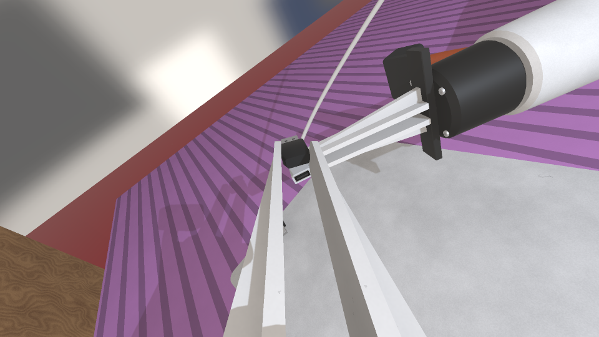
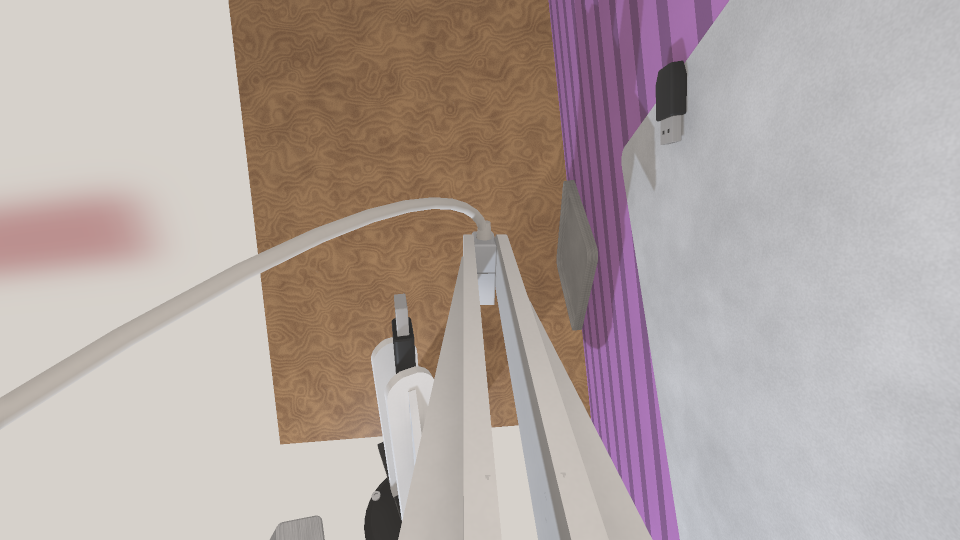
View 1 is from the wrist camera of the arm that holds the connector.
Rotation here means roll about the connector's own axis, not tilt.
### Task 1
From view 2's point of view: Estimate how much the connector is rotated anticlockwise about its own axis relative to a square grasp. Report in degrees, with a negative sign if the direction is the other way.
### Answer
-14

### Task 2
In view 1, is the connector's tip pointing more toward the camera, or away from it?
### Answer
away
